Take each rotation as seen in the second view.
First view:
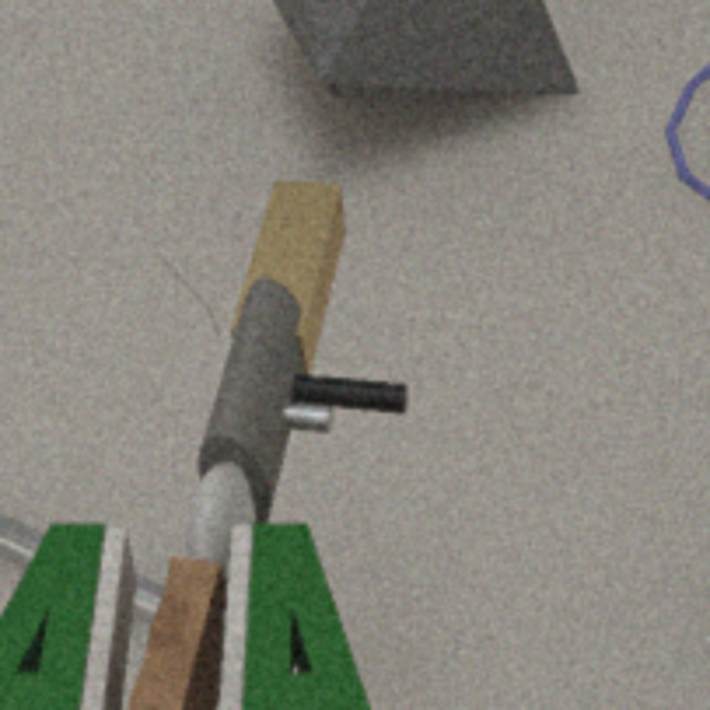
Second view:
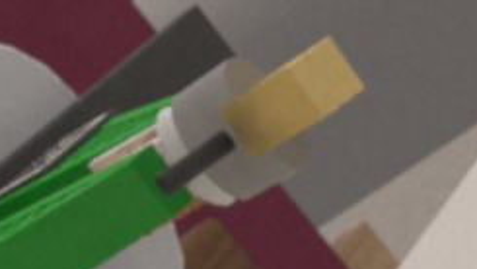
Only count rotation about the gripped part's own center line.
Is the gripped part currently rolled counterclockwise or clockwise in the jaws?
Clockwise
